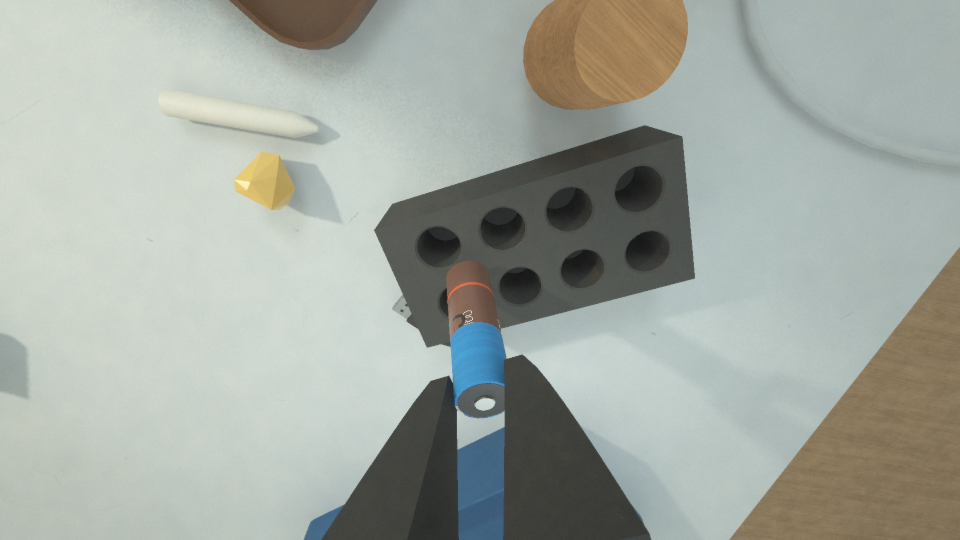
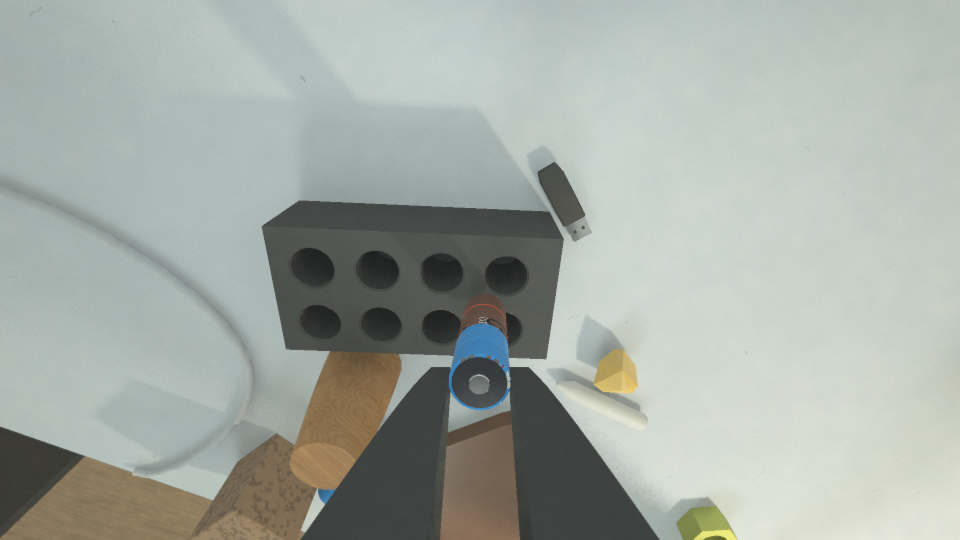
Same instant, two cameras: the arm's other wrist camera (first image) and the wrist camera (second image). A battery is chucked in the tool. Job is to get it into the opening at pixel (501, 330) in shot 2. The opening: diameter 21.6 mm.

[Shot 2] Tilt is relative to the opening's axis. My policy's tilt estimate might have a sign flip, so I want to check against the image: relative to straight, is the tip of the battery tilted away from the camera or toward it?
The tip is tilted away from the camera.

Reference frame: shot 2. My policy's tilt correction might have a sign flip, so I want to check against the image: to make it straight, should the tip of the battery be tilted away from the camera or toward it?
The tip should be tilted toward the camera.

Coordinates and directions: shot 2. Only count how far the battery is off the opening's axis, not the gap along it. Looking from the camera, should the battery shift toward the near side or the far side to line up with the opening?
Far side

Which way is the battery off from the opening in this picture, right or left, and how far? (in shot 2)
Left, 8 mm

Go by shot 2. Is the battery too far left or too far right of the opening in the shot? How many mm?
Left, 8 mm
